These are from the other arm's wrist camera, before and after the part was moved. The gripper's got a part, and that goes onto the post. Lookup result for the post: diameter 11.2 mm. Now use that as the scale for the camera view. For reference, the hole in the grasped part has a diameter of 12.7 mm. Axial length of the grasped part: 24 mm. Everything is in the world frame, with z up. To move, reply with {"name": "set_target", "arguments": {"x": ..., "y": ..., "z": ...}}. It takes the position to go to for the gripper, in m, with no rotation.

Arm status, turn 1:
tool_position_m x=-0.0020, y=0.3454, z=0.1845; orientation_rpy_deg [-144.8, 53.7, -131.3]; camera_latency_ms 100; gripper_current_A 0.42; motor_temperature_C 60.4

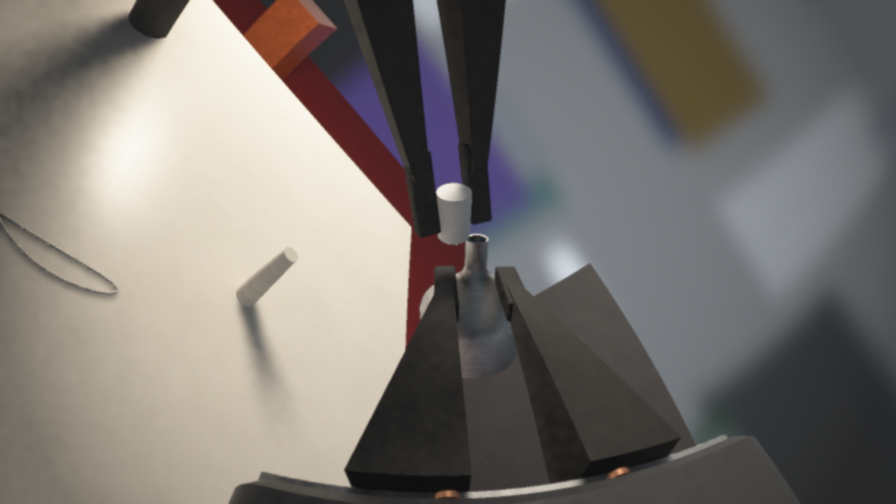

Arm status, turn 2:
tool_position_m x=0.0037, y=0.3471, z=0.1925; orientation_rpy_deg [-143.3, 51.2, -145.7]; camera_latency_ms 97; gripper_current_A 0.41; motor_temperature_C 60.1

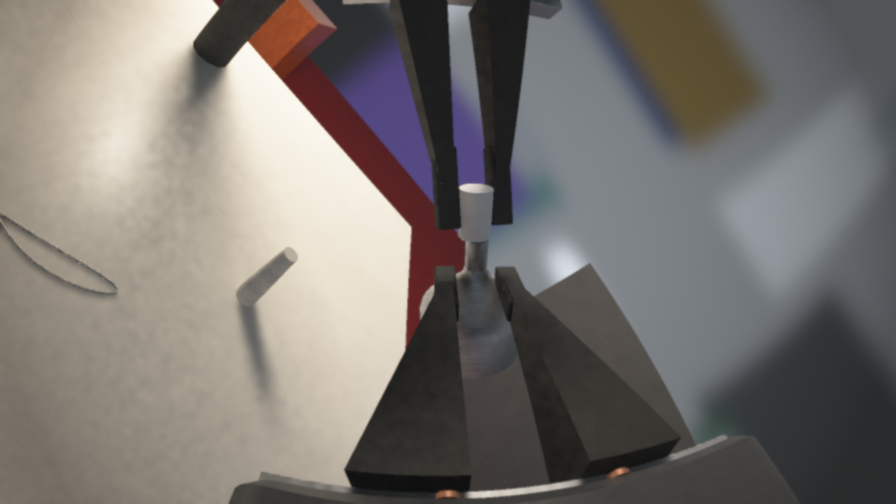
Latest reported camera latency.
97 ms

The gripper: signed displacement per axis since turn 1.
x=0.0057, y=0.0017, z=0.0080

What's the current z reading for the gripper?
0.1925
